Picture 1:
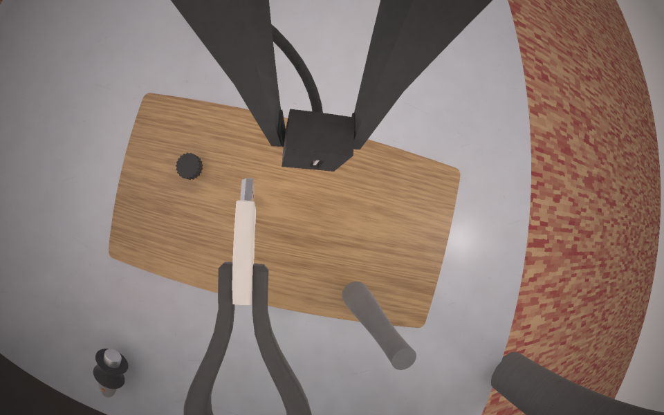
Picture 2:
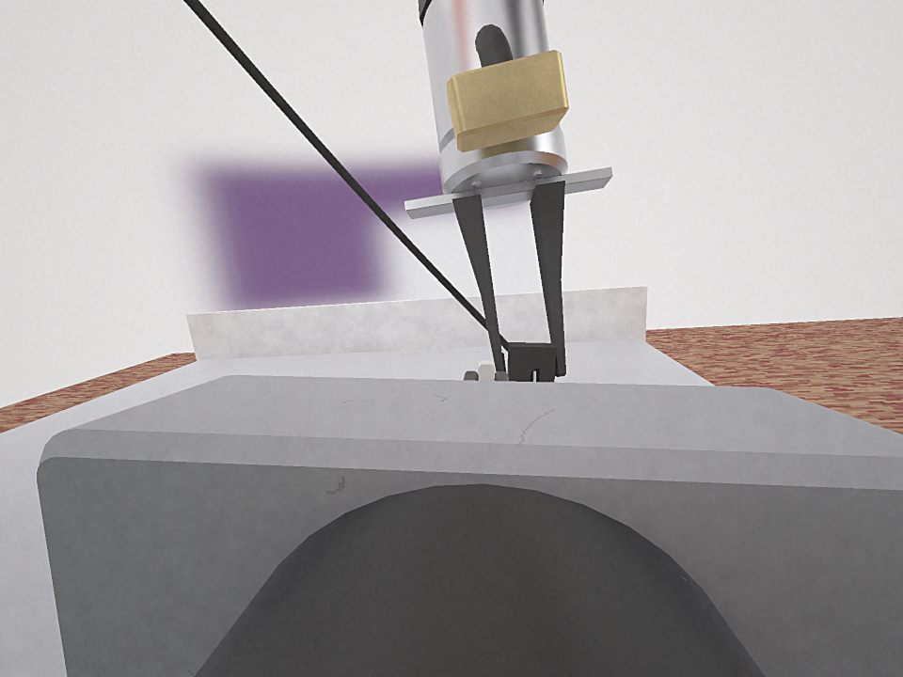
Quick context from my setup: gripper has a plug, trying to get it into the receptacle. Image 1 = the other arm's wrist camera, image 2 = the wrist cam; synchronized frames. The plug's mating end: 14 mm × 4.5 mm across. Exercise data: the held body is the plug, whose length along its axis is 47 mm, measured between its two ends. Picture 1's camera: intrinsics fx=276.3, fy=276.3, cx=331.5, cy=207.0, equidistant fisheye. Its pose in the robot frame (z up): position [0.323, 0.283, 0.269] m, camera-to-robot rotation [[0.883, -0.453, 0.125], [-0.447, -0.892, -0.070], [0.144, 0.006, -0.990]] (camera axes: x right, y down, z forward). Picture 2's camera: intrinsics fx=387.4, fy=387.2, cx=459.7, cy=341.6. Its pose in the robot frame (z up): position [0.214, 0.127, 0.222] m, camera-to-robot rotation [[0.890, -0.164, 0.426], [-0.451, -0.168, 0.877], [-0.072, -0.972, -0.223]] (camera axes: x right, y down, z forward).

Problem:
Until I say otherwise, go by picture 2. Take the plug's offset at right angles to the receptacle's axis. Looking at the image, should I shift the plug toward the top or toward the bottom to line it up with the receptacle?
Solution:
Shift it toward the bottom of the image.
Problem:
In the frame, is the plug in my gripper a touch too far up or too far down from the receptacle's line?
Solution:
up
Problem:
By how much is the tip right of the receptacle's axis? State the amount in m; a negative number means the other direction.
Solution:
-0.028
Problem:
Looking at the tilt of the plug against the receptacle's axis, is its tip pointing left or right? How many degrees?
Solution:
left, 1 degree
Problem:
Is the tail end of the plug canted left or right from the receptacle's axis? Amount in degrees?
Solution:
right, 1 degree
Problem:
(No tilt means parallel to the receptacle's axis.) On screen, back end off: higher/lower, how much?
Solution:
Higher, 10°
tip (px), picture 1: (248, 183)
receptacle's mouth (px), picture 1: (316, 164)
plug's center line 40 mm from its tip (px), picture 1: (243, 285)
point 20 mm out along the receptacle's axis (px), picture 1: (313, 209)
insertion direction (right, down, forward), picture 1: [0.05, -1.00, 0.08]
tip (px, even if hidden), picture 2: (484, 375)
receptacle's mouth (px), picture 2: (534, 381)
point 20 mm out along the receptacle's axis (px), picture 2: (539, 391)
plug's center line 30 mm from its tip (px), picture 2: (485, 379)
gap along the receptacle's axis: 0.012 m
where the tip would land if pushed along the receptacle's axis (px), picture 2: (484, 370)
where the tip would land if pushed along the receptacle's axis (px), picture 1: (251, 155)
